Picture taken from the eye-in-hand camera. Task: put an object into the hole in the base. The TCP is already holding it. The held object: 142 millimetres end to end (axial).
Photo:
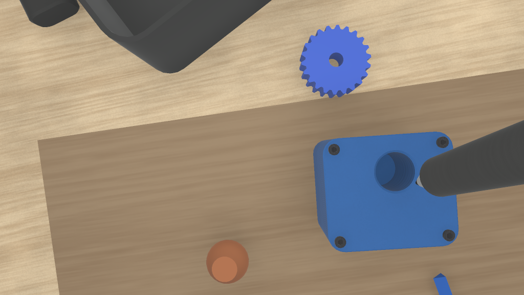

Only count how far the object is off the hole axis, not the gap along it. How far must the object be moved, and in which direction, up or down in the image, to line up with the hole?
3 mm up
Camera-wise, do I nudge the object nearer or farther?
nearer
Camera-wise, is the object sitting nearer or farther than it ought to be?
farther
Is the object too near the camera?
No
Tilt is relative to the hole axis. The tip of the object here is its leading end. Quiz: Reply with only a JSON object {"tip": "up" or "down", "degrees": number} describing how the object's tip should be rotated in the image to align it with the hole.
{"tip": "up", "degrees": 10.4}
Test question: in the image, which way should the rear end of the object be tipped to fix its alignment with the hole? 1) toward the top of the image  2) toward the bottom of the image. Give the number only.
2
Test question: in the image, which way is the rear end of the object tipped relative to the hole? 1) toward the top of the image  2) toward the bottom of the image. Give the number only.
1
